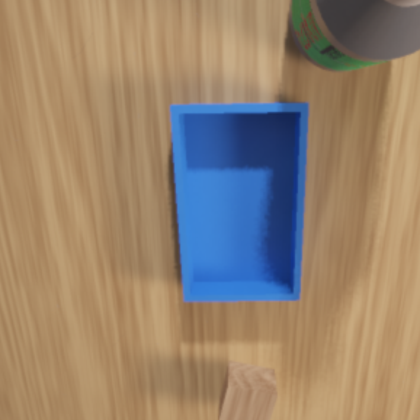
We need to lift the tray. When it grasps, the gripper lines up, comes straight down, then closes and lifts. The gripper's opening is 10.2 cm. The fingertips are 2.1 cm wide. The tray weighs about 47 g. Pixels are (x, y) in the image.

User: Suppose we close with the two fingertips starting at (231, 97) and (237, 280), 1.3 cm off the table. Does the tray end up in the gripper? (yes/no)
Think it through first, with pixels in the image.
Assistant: Way in: a finger hits the tray at (220, 299).
Answer: no
